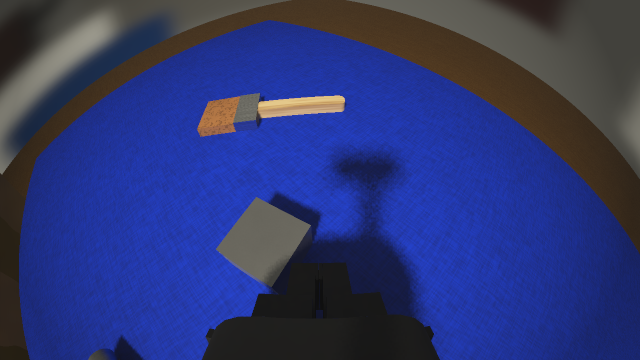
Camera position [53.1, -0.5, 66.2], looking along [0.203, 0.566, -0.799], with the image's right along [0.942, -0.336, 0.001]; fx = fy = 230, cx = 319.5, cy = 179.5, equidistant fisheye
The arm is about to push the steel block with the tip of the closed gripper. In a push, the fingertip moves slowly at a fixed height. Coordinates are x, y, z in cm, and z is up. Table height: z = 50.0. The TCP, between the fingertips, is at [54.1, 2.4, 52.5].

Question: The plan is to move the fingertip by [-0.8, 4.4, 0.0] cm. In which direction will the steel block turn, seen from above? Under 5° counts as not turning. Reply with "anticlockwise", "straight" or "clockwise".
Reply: anticlockwise
